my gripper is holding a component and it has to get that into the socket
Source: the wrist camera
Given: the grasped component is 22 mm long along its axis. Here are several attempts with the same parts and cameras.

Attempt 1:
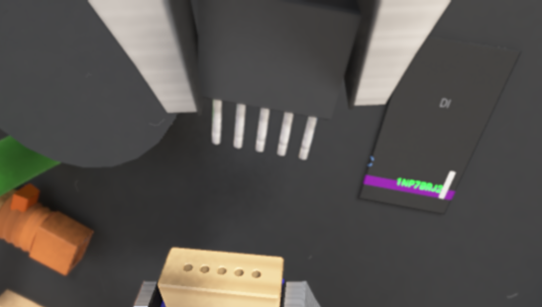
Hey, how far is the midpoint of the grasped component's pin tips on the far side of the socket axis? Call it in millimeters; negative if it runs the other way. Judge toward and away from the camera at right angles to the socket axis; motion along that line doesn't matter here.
4.0
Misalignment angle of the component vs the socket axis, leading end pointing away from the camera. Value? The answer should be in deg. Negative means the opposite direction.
2
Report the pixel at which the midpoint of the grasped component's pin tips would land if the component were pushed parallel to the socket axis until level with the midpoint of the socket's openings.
(261, 251)

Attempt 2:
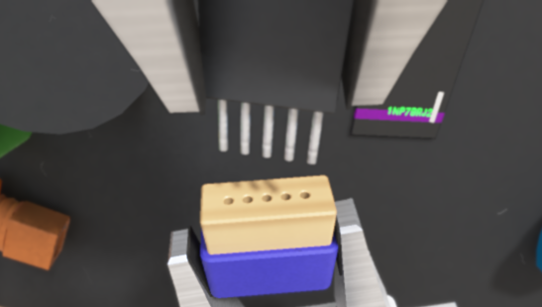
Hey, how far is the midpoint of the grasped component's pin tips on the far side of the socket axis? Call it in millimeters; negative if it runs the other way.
-2.2
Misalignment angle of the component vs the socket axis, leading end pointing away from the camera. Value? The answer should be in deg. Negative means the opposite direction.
-14
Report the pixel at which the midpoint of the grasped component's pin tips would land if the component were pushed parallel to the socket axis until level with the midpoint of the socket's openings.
(268, 206)

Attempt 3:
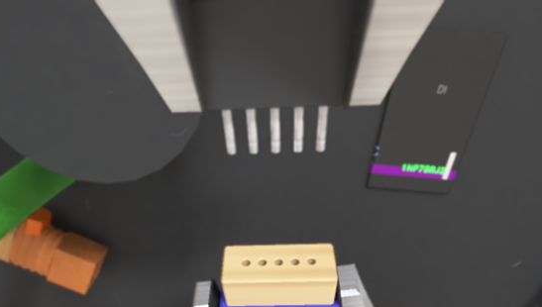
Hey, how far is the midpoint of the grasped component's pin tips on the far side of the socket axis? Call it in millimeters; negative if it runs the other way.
0.0
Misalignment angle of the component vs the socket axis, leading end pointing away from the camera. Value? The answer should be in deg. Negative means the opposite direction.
0
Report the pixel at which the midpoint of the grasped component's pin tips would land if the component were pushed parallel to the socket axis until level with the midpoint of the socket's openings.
(278, 261)

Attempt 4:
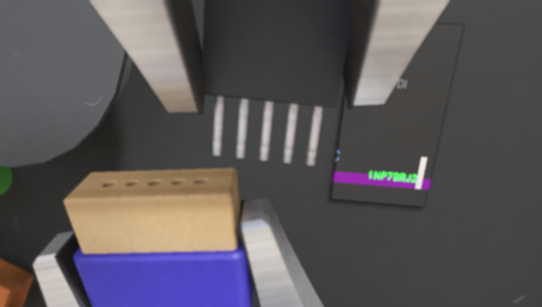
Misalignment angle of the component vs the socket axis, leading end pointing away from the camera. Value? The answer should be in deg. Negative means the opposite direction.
-9
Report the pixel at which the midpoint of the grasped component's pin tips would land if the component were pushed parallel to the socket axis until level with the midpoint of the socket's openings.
(264, 174)
